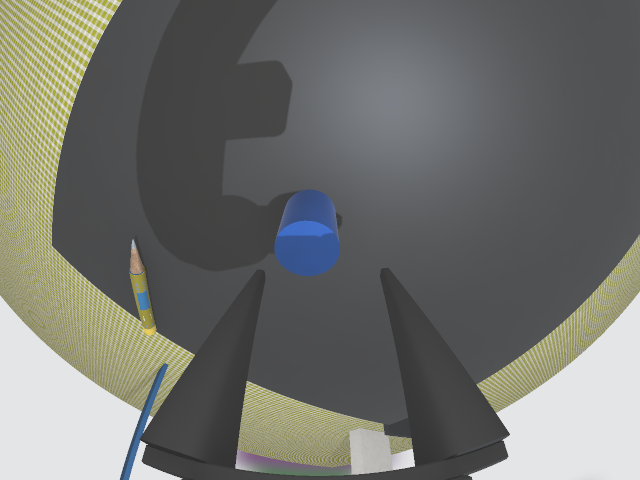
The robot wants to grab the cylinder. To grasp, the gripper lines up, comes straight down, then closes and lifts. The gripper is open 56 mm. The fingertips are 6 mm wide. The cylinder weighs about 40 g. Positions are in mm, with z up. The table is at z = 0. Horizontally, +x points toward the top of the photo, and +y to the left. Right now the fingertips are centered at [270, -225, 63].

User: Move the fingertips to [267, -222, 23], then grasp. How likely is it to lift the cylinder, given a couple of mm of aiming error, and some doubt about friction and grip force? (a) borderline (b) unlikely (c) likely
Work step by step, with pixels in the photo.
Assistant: Open fingertips: [272, 237] and [361, 235]
Their height above the table: 23 mm
Way in: clear.
The fingers overlap it by 23 mm from their tips.
Width at the pads: 34 mm
Once gripped, the pads press on it about 5° from head-on.
Weight: about 40 g
Center of mass: [308, 229], 5 mm horizontally from the middle of where it's gripped
The pads can hold that.
Answer: c

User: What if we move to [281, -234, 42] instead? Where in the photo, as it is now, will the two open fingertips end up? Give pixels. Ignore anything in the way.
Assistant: [286, 232] and [391, 231]

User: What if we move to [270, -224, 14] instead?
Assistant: [276, 227] and [363, 225]

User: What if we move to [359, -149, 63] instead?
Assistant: [99, 111] and [196, 79]

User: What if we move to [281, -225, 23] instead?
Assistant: [275, 217] and [369, 216]
